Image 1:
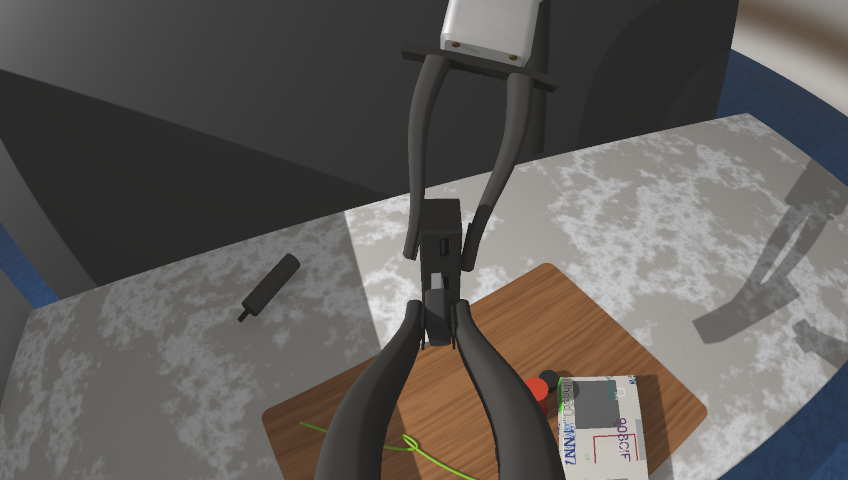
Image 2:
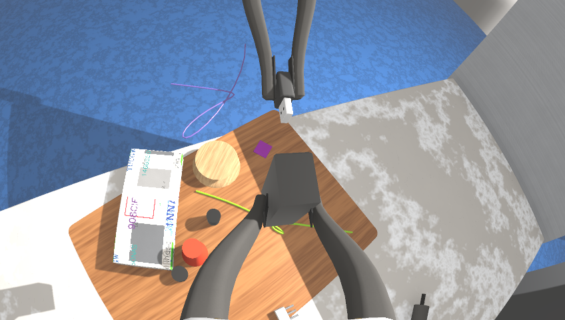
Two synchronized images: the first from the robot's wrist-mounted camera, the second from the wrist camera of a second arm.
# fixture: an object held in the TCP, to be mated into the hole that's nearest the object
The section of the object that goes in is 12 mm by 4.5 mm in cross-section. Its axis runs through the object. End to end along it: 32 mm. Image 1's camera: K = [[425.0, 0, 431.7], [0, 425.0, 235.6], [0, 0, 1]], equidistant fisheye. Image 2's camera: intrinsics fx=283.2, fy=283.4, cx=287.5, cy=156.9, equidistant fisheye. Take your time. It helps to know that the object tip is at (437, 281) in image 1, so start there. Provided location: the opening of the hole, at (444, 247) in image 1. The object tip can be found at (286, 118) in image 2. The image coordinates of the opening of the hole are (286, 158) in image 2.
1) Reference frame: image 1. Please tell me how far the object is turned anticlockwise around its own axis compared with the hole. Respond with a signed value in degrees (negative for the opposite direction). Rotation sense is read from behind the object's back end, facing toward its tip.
8

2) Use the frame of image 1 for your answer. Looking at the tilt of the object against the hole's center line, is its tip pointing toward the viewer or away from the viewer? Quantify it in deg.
0 degrees

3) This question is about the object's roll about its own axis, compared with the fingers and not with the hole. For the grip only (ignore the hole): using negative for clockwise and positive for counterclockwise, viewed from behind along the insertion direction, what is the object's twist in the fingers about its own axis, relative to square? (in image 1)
8°

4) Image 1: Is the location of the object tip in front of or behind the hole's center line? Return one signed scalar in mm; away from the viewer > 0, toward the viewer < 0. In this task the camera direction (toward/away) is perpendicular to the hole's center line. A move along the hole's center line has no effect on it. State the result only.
-1.5

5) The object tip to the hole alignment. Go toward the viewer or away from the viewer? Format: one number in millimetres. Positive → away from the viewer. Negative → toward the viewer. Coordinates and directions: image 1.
1.5
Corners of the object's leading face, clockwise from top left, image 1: (431, 273), (440, 272), (444, 290), (435, 291)
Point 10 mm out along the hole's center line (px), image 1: (445, 260)
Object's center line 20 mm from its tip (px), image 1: (438, 313)
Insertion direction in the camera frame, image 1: [0.00, -0.62, 0.78]
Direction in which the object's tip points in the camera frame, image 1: [0.00, -0.62, 0.78]
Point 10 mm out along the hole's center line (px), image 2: (284, 143)
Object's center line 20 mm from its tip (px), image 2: (282, 92)
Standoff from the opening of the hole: 26.4 mm
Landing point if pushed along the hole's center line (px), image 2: (292, 157)
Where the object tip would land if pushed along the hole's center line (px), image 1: (437, 245)

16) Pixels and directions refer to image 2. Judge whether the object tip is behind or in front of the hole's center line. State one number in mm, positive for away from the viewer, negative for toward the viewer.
-0.5
